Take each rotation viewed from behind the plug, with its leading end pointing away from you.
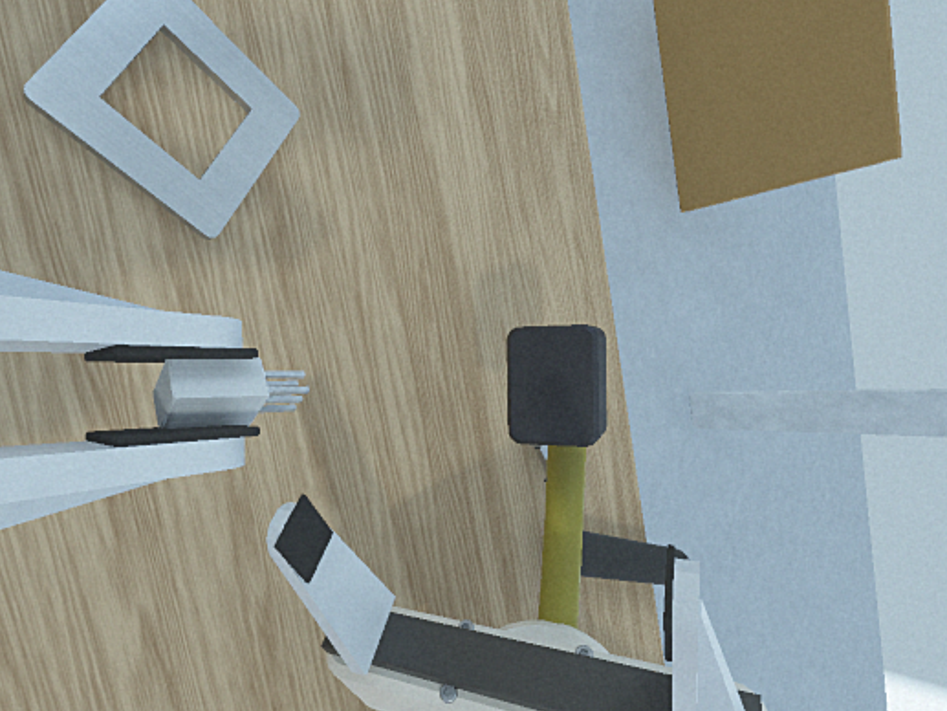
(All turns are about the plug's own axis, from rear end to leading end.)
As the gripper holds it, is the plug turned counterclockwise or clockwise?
Counterclockwise

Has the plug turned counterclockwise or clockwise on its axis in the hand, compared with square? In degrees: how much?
31° counterclockwise
